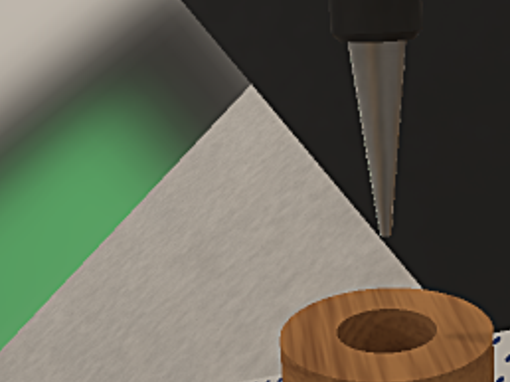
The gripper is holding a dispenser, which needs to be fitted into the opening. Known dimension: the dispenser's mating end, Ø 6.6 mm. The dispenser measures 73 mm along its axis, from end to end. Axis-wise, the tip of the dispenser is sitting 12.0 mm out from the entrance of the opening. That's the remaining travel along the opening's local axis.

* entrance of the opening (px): (386, 329)
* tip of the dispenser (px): (385, 235)
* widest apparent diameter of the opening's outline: 100 px
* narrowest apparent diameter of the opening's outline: 44 px
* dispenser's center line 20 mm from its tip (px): (378, 64)
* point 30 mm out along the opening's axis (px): (378, 83)
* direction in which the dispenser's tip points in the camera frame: [0.04, 0.99, 0.15]
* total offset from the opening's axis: 0.2 mm
